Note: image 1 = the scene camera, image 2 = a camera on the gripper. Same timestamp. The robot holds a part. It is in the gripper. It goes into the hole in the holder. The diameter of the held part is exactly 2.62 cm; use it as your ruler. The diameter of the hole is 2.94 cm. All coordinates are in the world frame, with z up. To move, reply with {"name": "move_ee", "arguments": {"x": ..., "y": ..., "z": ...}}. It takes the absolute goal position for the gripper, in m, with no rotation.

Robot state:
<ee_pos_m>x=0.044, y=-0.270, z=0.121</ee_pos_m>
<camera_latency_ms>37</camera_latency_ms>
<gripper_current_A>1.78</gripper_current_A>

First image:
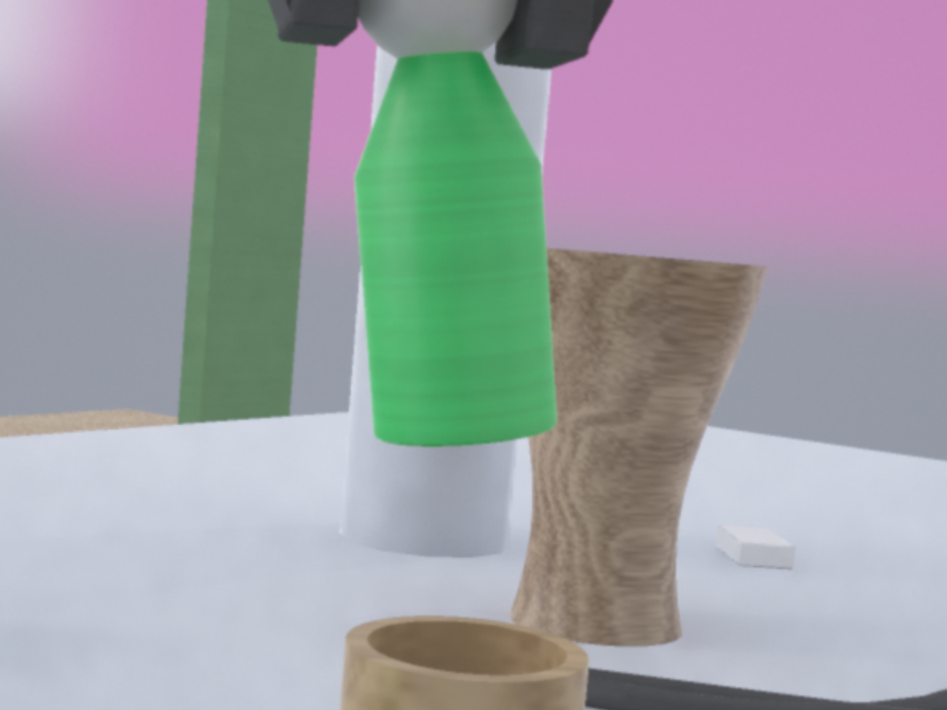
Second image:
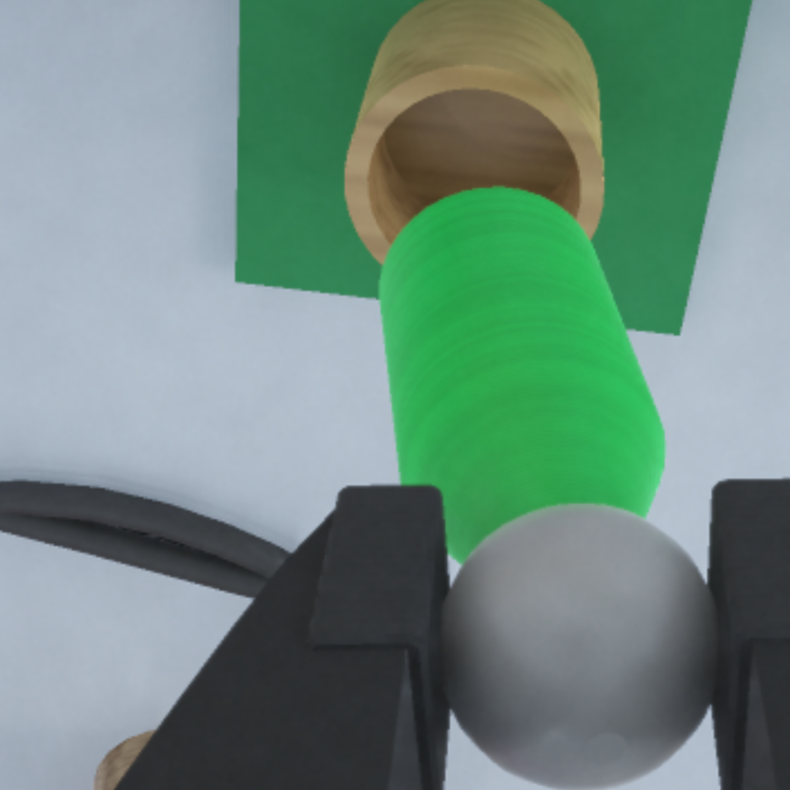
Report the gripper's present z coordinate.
0.121
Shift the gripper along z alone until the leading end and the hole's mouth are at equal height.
{"name": "move_ee", "arguments": {"x": 0.044, "y": -0.270, "z": 0.089}}
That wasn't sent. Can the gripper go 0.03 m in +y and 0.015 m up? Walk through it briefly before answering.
Now at x=0.044, y=-0.270, z=0.121
Move by x=0.000, y=0.030, z=0.015
x: 0.044 + 0.000 = 0.044
y: -0.270 + 0.030 = -0.240
z: 0.121 + 0.015 = 0.136
Answer: {"name": "move_ee", "arguments": {"x": 0.044, "y": -0.240, "z": 0.136}}
